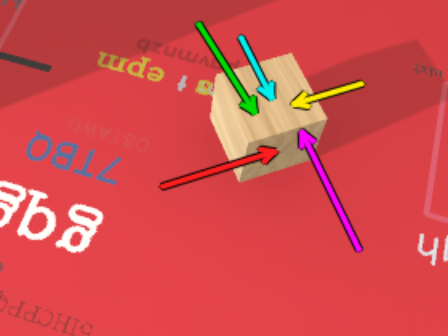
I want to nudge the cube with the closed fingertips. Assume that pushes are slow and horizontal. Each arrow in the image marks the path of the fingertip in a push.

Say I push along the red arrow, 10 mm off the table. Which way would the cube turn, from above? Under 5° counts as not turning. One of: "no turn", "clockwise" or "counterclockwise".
counterclockwise
